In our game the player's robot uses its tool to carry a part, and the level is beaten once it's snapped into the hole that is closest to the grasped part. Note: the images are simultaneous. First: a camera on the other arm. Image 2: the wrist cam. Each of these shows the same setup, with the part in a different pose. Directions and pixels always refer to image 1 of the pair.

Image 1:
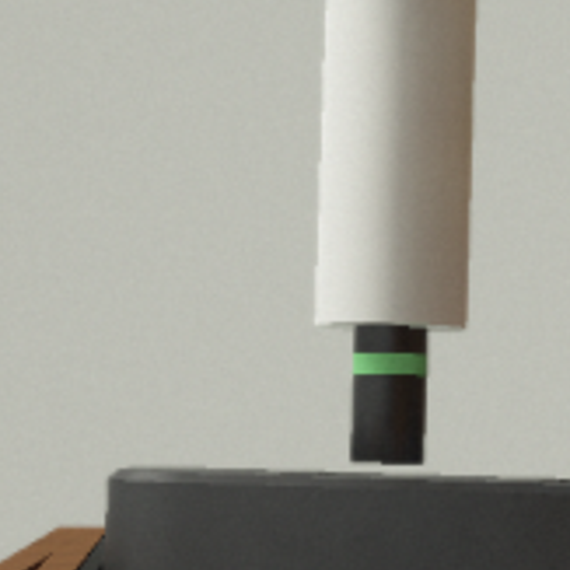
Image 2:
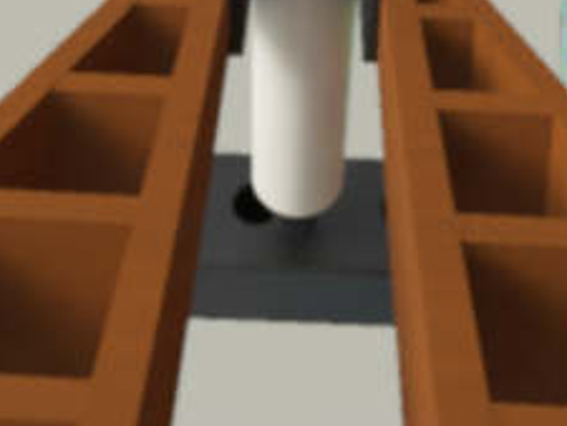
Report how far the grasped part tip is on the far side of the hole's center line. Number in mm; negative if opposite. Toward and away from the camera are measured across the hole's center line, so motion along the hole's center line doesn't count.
-3.8
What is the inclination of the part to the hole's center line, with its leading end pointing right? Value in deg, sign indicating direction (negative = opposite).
0.0
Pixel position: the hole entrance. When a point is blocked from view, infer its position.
(318, 473)
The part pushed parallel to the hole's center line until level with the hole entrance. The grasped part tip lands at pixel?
(386, 476)
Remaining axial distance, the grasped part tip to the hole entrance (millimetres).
1.1 mm

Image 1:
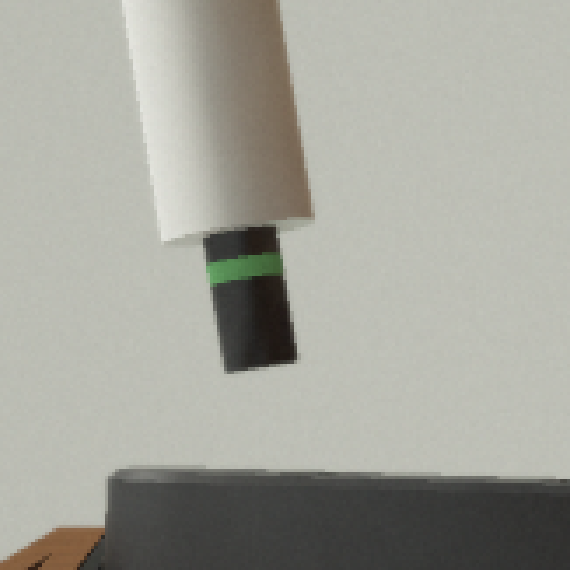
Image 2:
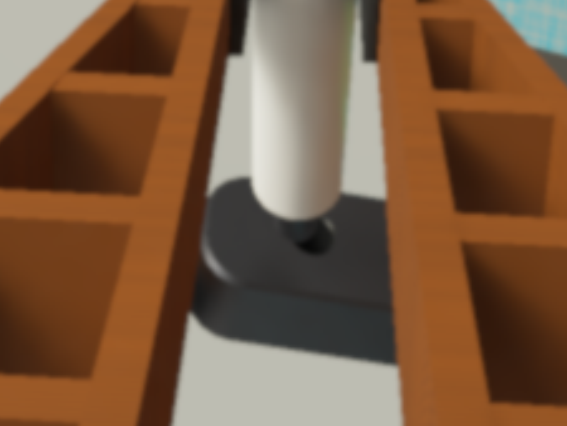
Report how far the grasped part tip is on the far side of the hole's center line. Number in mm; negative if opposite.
-4.1
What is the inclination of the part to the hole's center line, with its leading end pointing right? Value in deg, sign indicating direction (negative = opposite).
11.4
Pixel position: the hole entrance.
(318, 473)
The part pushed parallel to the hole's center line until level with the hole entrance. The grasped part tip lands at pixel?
(258, 473)
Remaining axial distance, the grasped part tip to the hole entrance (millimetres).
9.1 mm

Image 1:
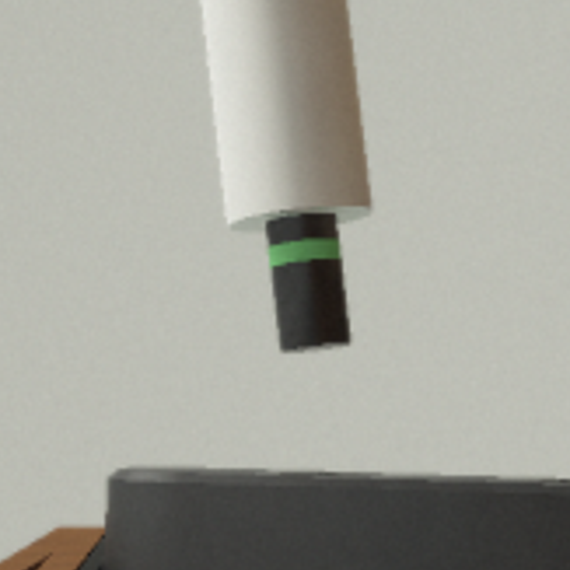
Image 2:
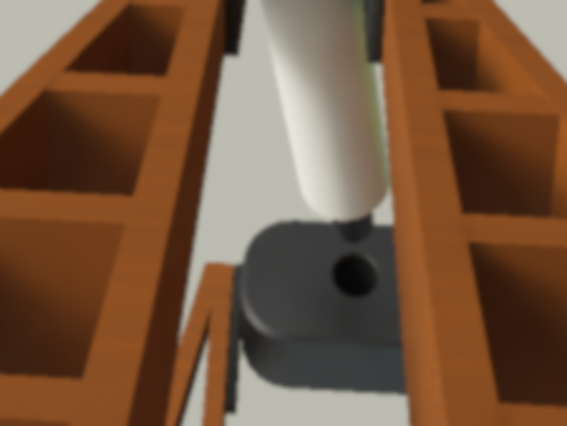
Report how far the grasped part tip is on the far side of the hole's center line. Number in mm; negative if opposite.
2.0
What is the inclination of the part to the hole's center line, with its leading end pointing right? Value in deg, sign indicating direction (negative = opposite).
8.6
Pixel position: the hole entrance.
(318, 473)
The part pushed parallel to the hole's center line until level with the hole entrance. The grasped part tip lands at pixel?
(311, 472)
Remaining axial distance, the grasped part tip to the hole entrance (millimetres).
11.3 mm

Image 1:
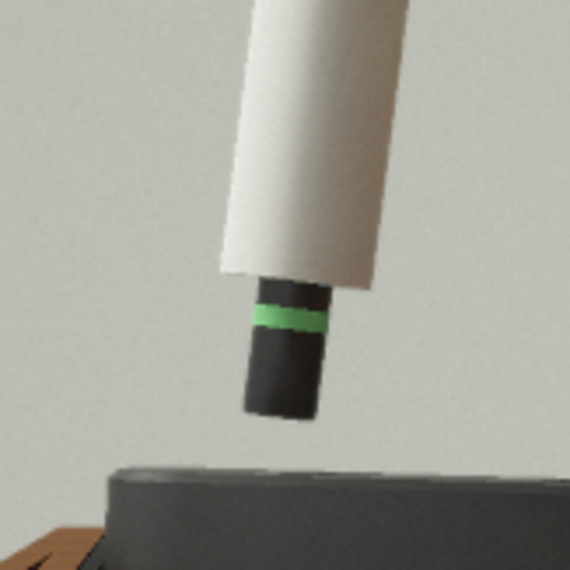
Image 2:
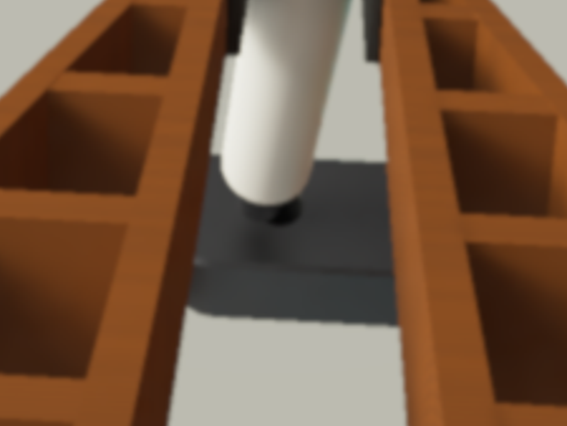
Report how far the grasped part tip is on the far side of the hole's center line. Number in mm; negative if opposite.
-2.5
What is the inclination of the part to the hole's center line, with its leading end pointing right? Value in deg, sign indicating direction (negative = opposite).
-5.4
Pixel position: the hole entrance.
(318, 473)
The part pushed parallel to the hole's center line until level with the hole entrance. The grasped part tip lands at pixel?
(277, 473)
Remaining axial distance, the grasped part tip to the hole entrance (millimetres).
5.0 mm

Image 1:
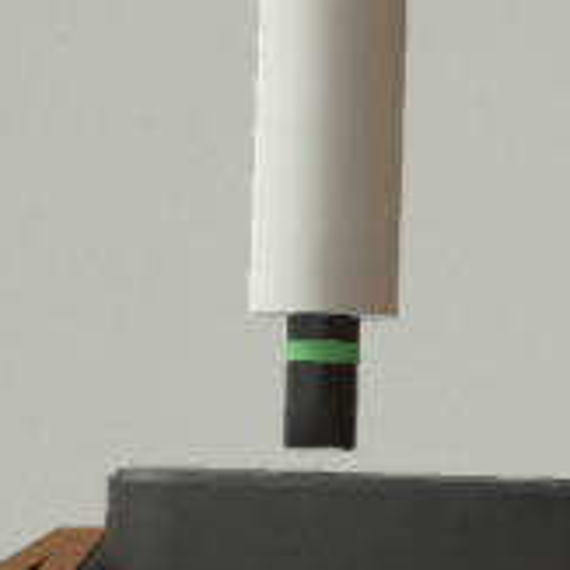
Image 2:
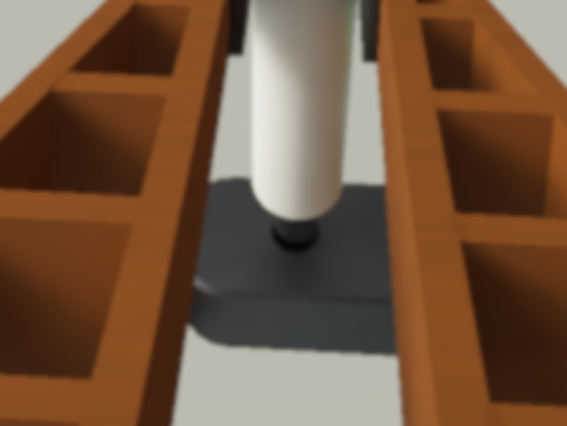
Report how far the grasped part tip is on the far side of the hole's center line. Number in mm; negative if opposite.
0.0
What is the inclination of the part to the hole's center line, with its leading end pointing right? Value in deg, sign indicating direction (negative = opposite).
0.0
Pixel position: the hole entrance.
(318, 473)
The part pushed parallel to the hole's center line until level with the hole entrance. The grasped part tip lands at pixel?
(318, 473)
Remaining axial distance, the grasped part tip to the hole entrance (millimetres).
2.2 mm

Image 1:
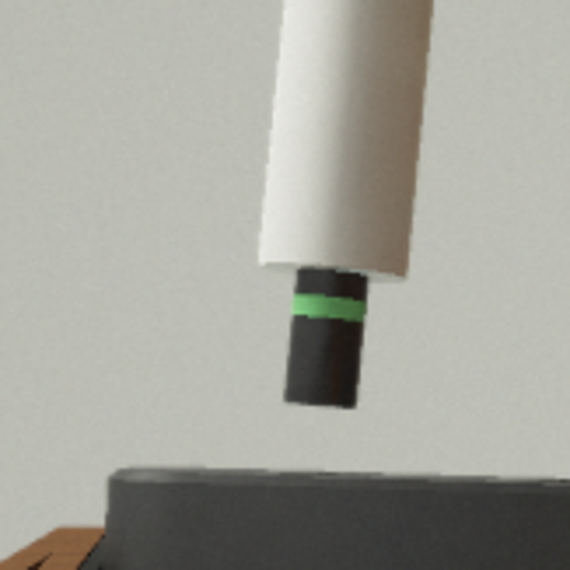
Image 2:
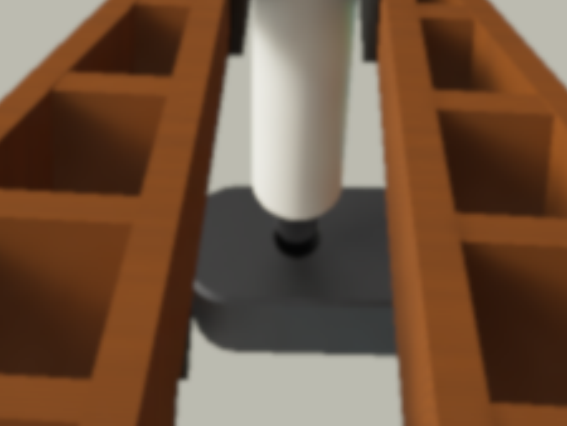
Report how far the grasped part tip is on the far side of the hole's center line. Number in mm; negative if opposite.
-1.3
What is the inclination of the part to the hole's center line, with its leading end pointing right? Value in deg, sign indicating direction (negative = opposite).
-3.7
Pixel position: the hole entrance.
(318, 473)
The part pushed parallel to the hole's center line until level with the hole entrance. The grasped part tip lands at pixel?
(317, 473)
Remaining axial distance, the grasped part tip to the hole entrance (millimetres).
6.0 mm
